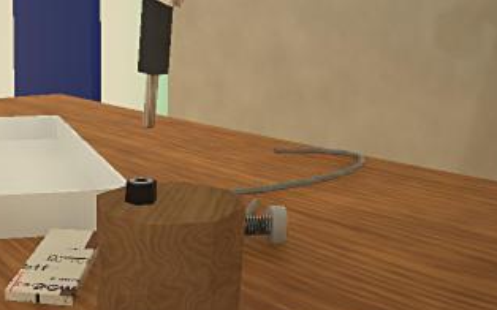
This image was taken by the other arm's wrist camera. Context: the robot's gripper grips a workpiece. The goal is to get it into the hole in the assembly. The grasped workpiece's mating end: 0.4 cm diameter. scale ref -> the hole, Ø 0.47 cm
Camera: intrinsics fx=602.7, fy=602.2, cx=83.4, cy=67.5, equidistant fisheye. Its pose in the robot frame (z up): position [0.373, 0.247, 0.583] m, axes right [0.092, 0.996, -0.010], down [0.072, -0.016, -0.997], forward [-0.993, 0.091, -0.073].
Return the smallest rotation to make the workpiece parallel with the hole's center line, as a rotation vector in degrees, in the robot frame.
[3, -4, 0]
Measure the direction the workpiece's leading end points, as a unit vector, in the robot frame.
[-0.07, -0.06, -1.00]
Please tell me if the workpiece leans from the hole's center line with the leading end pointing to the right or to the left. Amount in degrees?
Left, 4 degrees
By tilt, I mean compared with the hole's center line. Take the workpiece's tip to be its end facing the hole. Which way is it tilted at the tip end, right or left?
left
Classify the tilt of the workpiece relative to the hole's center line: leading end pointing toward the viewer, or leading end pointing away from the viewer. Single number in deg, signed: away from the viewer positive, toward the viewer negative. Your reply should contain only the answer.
+3
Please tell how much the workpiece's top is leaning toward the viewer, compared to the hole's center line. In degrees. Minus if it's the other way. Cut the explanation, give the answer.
+3
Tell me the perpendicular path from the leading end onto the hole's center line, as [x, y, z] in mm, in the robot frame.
[-6.3, -1.2, 0.0]
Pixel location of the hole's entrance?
(141, 180)
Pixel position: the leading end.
(148, 127)
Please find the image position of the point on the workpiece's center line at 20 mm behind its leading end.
(153, 66)
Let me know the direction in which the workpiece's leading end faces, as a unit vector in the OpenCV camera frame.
[-0.06, 0.99, 0.13]
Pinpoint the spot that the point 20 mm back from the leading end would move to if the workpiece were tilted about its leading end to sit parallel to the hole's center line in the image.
(148, 65)
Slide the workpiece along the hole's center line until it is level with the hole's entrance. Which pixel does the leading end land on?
(148, 185)
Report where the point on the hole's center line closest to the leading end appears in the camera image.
(141, 124)
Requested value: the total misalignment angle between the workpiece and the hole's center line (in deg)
5 degrees
